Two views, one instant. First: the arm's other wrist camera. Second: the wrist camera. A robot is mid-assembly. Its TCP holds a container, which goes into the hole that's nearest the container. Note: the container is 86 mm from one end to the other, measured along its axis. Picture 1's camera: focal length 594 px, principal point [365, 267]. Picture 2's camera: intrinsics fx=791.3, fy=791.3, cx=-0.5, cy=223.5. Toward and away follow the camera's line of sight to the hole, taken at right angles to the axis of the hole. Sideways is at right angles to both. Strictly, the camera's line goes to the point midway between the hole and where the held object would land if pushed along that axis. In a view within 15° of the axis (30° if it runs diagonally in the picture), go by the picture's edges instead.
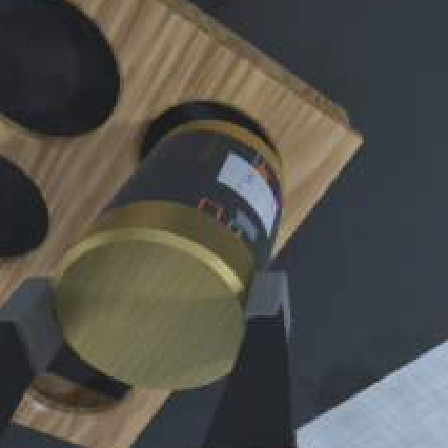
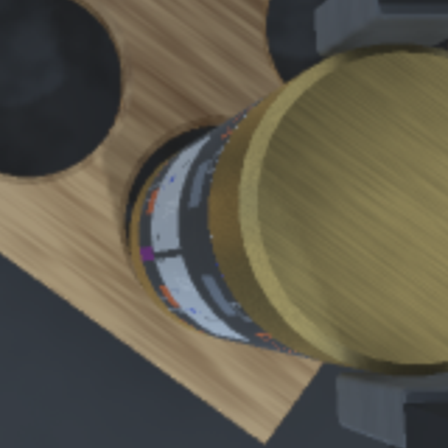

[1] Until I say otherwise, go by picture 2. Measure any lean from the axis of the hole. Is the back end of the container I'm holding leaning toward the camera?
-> No.
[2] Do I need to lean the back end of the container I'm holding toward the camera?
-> Yes.
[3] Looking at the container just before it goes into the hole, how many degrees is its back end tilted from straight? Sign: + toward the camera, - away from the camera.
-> -2°
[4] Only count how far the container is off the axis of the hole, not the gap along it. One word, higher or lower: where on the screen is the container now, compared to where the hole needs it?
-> lower
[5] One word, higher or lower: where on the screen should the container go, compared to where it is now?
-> higher
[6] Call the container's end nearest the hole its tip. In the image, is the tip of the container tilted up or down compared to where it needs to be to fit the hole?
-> down
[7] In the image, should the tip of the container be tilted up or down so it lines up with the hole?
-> up
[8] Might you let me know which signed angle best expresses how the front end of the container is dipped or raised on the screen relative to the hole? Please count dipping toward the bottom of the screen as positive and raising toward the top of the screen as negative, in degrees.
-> +4°
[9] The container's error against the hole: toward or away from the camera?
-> Toward
